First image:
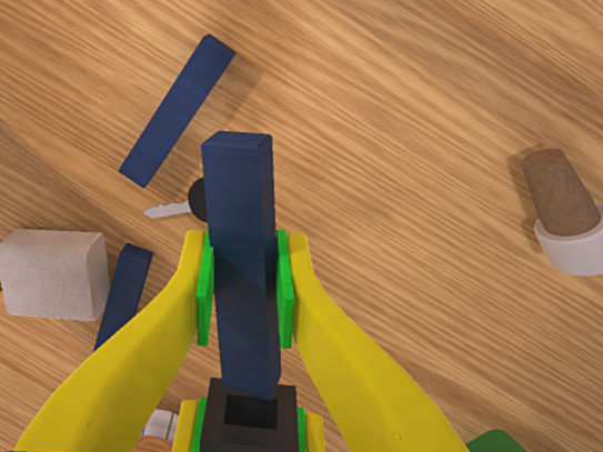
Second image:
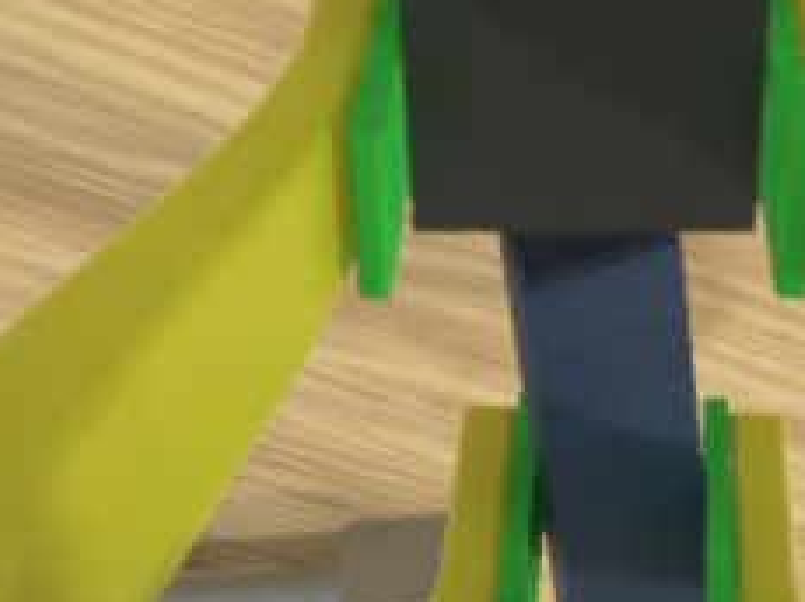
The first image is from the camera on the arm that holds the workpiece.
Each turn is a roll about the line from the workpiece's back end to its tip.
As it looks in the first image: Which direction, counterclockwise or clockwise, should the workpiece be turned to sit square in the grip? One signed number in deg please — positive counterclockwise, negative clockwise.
20

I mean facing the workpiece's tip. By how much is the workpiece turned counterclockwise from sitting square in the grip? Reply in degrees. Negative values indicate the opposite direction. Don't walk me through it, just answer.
20

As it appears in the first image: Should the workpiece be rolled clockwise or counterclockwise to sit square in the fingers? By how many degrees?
Counterclockwise, 20 degrees
